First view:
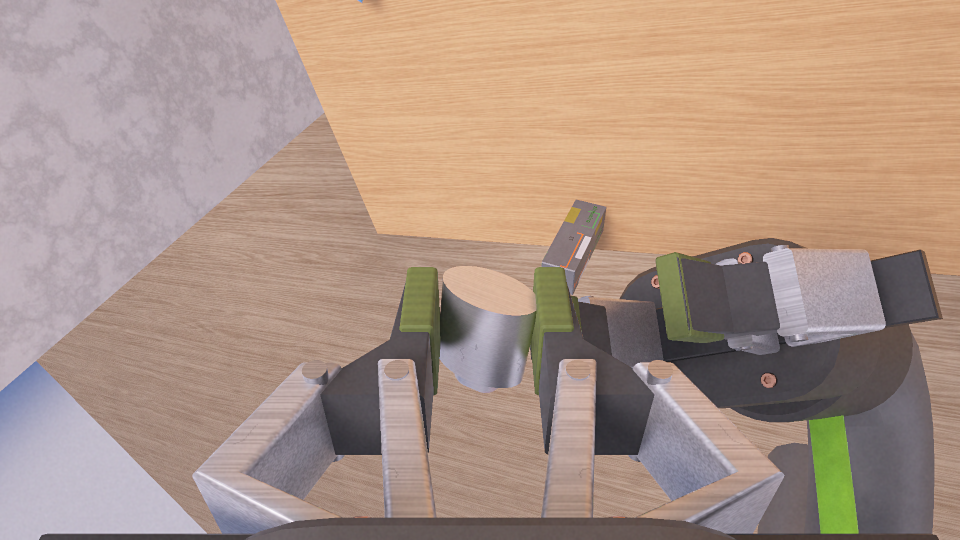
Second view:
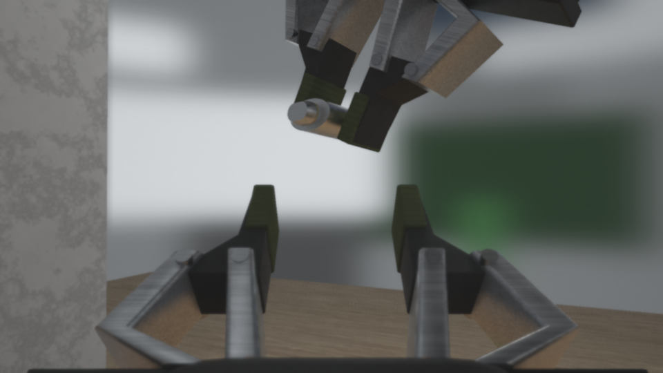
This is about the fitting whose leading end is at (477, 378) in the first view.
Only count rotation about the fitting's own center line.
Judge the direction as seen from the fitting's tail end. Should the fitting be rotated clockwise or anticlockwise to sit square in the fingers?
anticlockwise
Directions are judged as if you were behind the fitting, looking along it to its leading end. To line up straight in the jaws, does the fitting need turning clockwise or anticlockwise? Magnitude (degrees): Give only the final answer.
anticlockwise, 24°
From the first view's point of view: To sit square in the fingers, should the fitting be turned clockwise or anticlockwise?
anticlockwise
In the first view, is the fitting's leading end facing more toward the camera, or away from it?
away
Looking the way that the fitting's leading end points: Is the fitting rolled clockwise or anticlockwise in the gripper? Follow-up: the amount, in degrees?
clockwise, 24°
